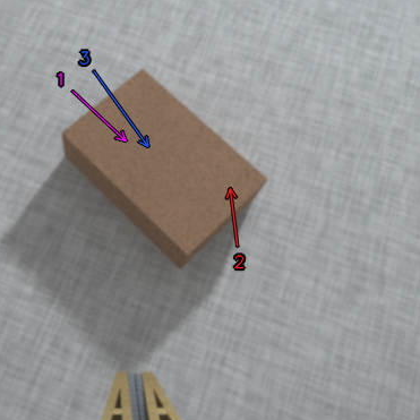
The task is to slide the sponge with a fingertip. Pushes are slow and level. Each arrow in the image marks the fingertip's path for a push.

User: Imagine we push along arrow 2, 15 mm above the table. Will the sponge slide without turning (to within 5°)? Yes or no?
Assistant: No

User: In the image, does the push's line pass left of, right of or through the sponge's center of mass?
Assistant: Right of it

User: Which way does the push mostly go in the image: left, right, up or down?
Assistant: up

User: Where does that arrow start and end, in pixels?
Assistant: From (237, 246) to (230, 188)
